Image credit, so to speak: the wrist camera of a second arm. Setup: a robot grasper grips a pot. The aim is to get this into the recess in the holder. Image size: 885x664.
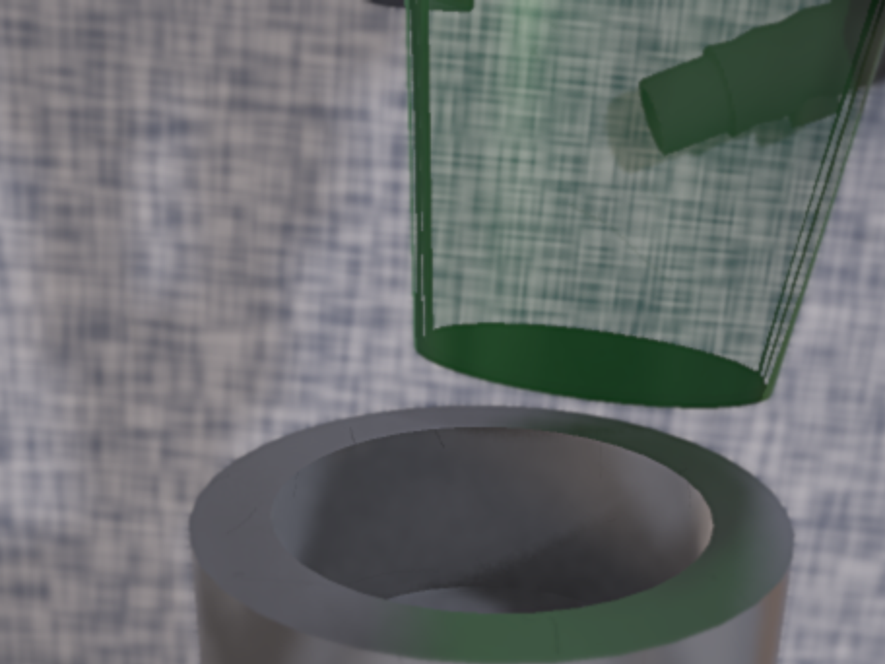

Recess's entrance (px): [491, 504]
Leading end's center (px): [591, 364]
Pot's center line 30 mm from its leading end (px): [638, 36]
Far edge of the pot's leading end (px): [585, 336]
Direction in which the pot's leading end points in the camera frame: [-0.11, 0.95, 0.28]
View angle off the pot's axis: 80.0°
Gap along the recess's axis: 6.8 mm
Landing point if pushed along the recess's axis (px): [587, 430]
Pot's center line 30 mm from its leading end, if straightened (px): [611, 33]

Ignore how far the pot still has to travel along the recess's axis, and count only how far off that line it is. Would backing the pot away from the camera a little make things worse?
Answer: Yes

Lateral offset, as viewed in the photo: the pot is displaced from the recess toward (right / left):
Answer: Right

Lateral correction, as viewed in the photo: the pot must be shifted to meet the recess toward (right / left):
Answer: Left

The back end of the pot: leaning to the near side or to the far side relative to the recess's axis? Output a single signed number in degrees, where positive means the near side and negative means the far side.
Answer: -7.2

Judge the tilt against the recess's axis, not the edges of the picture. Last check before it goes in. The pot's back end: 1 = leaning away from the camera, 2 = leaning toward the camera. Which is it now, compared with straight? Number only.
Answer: 1

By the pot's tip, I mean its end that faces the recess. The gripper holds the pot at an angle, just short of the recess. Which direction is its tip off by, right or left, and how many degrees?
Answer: Left, 4.9 degrees

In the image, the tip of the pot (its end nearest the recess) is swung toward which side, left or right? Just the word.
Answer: left
